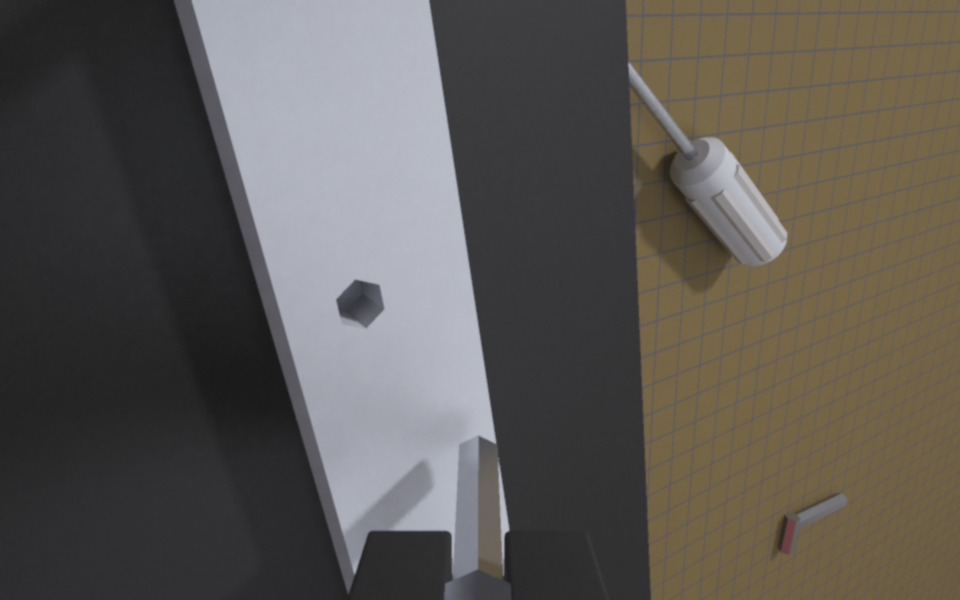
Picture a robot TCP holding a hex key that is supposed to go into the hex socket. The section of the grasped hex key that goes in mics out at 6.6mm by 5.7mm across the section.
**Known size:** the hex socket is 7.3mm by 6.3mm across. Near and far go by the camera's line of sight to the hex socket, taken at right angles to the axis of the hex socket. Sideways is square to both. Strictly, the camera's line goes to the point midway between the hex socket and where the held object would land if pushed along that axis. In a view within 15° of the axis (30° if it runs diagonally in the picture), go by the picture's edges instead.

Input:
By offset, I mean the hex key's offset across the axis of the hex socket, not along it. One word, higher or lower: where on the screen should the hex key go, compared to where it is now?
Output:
higher
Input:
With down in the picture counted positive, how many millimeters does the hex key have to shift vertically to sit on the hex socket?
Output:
-5.8 mm
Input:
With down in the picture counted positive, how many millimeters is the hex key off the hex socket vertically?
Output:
5.8 mm
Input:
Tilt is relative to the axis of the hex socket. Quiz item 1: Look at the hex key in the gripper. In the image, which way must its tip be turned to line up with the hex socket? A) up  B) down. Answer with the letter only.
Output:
B
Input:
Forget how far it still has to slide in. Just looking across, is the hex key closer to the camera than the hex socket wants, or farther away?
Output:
farther away
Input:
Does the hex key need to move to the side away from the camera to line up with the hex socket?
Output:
No
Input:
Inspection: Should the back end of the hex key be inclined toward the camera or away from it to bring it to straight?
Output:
The back end should be inclined 19.9° away from the camera.
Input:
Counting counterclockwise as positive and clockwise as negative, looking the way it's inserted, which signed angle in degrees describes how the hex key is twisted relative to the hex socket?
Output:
-8.1°
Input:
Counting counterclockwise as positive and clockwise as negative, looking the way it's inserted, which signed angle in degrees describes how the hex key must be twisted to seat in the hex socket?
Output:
8.1°
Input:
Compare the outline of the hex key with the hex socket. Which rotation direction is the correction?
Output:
Counterclockwise
